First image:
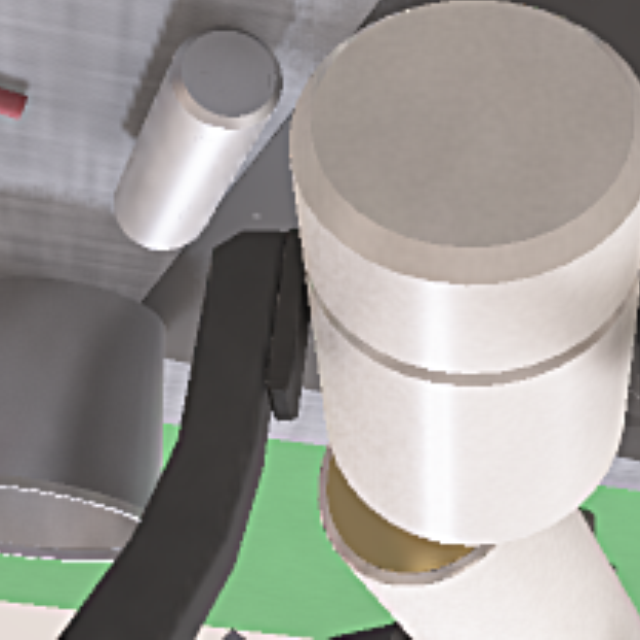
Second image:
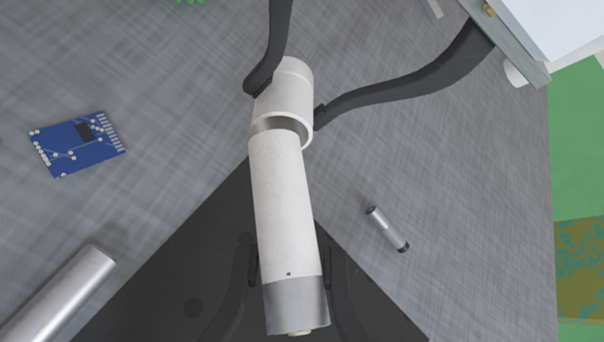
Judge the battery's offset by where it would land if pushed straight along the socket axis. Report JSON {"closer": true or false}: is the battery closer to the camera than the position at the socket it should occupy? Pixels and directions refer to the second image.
{"closer": true}
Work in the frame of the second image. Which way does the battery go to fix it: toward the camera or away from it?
Away from the camera, 4.4 mm.
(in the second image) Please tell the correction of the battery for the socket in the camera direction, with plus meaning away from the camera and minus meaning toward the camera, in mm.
+4.4 mm
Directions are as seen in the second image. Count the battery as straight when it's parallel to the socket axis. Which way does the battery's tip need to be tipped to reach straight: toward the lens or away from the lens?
Away from the lens, by 11.8°.
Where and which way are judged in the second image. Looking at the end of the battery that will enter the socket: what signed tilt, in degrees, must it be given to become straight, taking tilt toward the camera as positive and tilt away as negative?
-11.8°
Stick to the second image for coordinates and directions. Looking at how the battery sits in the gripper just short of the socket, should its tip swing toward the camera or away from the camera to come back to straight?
Its tip should swing 11.8° away from the camera.
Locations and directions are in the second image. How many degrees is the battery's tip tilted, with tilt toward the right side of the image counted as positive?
-11.8°
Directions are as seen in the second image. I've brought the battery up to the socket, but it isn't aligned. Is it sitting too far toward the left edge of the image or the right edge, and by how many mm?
The left edge, 2.9 mm
